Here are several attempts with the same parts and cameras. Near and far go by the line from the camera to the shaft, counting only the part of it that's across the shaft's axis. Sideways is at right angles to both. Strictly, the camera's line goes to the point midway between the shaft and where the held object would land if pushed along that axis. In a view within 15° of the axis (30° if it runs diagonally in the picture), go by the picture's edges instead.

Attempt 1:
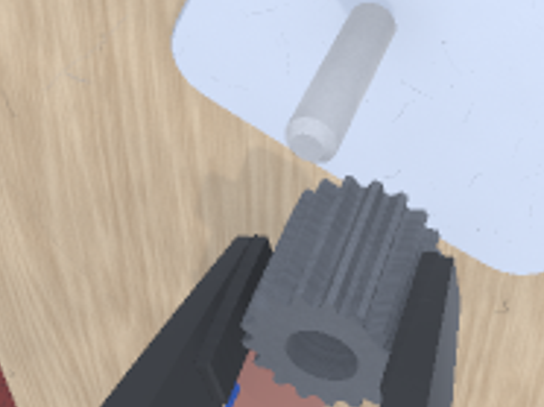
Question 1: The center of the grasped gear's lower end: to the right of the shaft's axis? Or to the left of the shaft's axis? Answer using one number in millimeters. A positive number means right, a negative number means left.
+14
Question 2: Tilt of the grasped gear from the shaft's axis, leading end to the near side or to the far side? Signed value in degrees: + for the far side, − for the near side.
0

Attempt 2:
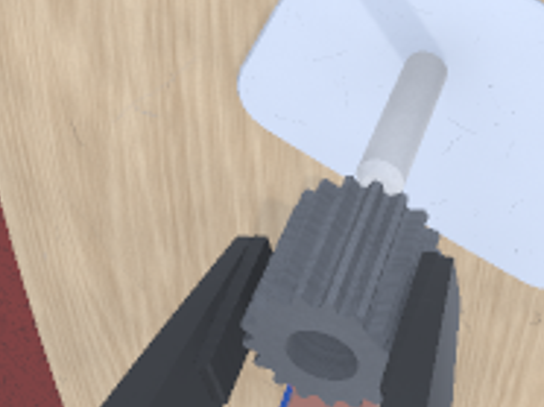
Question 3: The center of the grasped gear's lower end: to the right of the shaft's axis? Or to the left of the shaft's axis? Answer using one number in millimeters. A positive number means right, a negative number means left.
+1
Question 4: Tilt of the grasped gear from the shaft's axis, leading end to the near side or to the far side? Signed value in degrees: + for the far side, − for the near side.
0

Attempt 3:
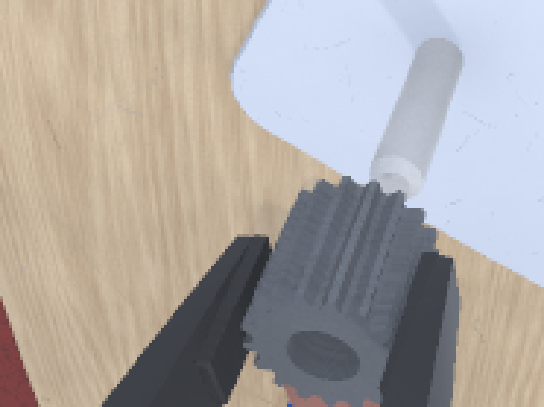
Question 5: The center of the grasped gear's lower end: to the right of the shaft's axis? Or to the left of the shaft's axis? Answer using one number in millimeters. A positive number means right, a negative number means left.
-2
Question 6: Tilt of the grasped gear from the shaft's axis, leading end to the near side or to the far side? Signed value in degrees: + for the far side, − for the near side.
0
